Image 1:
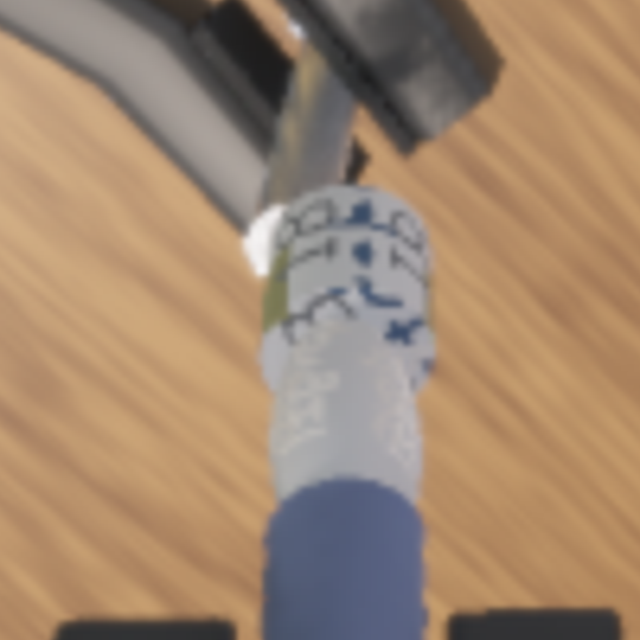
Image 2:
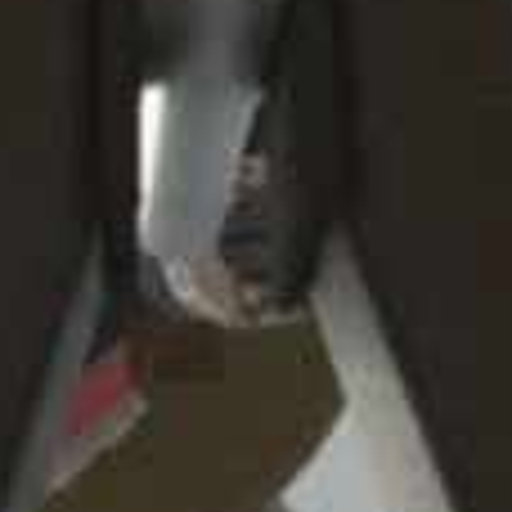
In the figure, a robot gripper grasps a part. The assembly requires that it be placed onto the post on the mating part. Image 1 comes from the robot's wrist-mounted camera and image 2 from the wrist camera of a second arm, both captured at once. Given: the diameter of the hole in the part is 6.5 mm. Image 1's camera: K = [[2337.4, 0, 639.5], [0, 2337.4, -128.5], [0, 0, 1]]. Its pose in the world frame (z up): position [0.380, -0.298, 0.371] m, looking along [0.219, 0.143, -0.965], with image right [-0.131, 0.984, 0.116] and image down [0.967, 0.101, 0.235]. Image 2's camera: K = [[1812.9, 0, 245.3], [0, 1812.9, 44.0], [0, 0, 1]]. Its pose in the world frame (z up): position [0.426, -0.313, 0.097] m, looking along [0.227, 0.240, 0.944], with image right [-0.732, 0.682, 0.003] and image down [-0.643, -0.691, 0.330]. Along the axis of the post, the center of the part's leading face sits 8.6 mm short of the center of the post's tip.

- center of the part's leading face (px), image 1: [349, 249]
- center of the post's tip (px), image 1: [288, 245]
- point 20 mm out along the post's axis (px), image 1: [258, 374]
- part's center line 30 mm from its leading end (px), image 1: [344, 552]
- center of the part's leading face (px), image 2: [264, 239]
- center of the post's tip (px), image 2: [175, 212]
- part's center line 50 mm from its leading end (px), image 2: [177, 267]
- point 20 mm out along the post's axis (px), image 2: [164, 282]
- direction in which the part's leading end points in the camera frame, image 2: [0.15, -0.16, -0.98]
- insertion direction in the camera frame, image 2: [0.08, -0.34, -0.94]
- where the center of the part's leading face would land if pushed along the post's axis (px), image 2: [276, 206]
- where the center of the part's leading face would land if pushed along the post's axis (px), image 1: [357, 199]
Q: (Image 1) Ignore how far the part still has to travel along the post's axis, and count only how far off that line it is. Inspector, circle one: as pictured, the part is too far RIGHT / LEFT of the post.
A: Right
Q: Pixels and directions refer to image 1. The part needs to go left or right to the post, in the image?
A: Left
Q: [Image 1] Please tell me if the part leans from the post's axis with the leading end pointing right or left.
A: left
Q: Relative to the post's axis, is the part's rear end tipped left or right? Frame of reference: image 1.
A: right
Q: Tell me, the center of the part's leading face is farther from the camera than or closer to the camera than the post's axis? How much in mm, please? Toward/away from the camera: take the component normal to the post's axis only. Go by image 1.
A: closer, 4.7 mm
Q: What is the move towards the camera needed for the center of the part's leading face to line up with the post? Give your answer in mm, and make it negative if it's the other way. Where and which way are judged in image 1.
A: -4.7
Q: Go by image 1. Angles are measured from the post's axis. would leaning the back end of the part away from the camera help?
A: no
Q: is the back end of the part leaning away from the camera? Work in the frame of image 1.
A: yes
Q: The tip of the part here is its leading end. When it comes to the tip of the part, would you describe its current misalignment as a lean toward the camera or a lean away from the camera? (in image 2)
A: Toward
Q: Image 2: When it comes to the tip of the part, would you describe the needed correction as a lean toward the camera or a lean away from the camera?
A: Away
